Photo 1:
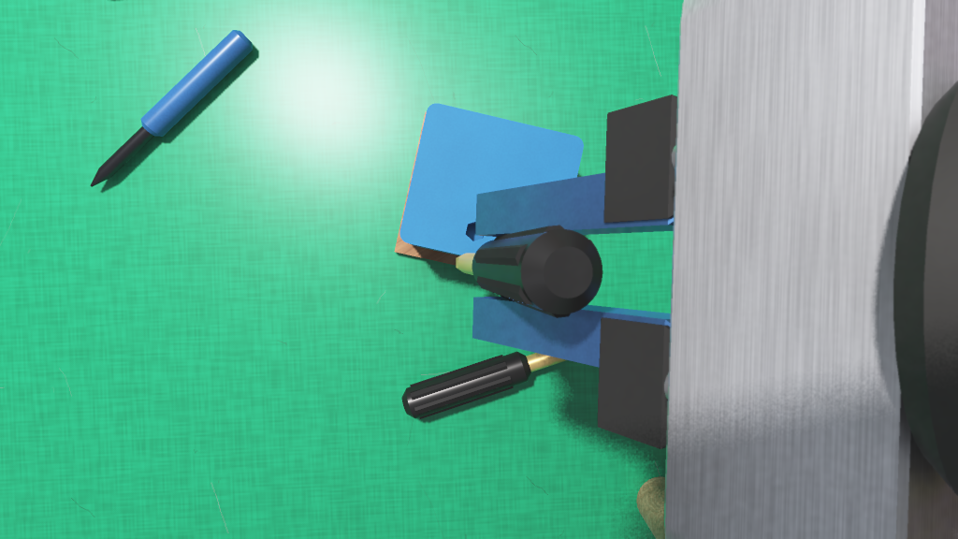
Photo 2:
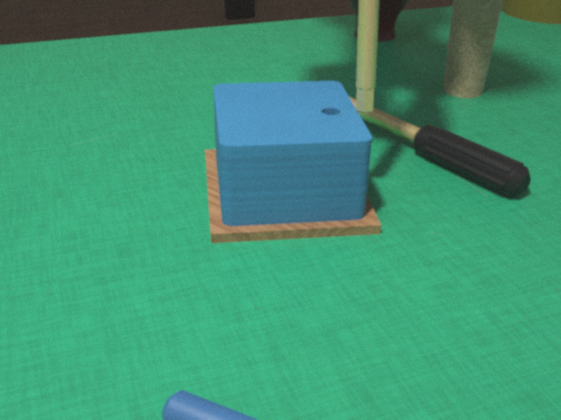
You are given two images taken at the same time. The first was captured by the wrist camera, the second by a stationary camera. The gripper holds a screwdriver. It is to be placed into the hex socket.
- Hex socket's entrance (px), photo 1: (475, 231)
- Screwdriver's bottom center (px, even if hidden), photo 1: (464, 263)
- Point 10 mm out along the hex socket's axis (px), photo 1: (476, 229)
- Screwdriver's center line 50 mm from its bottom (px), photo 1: (486, 265)
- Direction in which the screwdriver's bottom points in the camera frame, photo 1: [-0.17, -0.02, 0.98]
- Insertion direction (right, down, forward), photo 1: [-0.05, -0.01, 1.00]
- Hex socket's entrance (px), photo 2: (331, 111)
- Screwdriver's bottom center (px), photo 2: (364, 110)
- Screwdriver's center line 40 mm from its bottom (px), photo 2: (368, 8)
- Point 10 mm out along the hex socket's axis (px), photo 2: (332, 88)
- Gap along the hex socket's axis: 1 mm
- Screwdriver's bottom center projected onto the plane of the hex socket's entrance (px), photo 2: (364, 111)
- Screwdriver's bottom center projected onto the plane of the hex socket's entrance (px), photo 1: (464, 263)
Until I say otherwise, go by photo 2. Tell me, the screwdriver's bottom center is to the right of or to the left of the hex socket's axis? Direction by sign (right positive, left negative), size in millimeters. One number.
14
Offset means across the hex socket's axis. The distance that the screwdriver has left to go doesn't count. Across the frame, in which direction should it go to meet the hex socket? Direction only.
left
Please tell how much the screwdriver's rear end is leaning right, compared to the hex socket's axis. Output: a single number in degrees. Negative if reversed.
-3
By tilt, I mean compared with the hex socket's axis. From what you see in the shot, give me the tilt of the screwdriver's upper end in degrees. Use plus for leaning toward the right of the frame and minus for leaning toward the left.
-3°
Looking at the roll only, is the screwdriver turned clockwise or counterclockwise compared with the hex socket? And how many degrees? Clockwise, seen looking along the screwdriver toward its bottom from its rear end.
Counterclockwise, 11°
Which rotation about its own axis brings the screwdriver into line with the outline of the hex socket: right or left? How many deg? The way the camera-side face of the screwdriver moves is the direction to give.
Left, 11°
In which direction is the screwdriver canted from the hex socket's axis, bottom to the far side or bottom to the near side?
Near side
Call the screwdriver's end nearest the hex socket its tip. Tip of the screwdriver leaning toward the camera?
Yes
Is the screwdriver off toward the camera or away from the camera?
away from the camera
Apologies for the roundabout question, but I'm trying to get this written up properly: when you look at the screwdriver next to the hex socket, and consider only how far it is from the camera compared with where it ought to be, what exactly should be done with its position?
Move it closer to the camera
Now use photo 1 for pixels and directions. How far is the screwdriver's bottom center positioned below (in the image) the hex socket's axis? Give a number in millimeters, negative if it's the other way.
13
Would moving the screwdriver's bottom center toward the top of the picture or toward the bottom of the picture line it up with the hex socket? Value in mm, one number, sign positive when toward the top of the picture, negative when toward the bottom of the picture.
13
